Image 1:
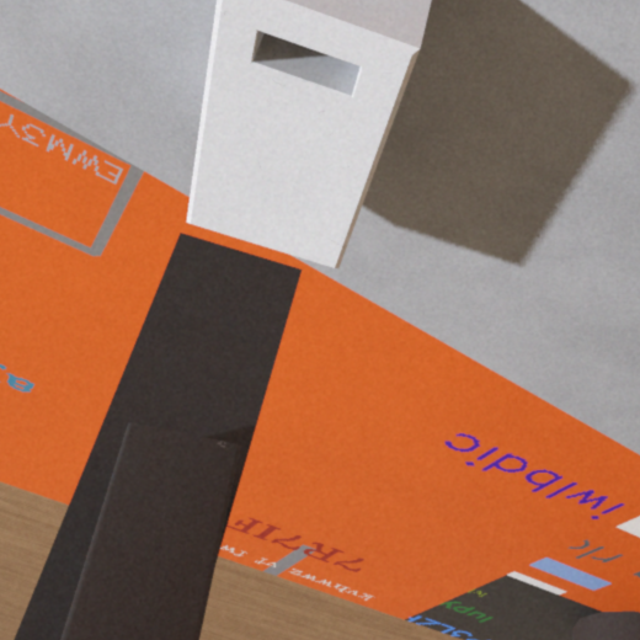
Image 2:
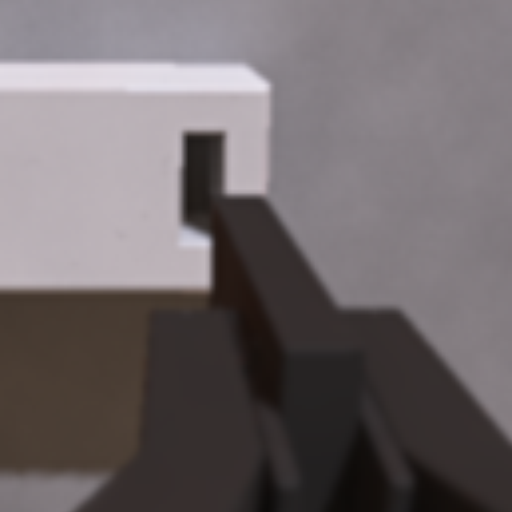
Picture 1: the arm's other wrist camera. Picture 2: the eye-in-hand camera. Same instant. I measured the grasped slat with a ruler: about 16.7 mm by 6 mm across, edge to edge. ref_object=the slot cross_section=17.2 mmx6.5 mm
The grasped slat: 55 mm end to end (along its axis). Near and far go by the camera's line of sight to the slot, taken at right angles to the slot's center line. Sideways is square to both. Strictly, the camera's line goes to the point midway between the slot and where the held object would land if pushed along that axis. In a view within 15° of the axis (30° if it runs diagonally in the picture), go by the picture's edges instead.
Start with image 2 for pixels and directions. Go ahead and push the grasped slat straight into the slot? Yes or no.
Yes. It's lined up and straight, so slide it straight in.
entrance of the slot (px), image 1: [306, 65]
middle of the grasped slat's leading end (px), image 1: [239, 263]
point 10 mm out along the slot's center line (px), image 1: [292, 104]
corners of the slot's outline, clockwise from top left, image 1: [258, 31], [360, 67], [351, 96], [252, 62]
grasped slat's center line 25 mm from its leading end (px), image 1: [185, 418]
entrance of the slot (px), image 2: [202, 188]
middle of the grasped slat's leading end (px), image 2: [235, 264]
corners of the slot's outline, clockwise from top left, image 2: [182, 132], [225, 132], [222, 243], [179, 243]
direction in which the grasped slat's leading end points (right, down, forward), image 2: [0.00, -0.27, 0.96]
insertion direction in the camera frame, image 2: [0.00, -0.27, 0.96]
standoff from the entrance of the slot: 44 mm
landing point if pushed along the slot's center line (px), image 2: [202, 190]
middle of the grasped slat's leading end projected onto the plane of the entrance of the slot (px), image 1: [307, 65]
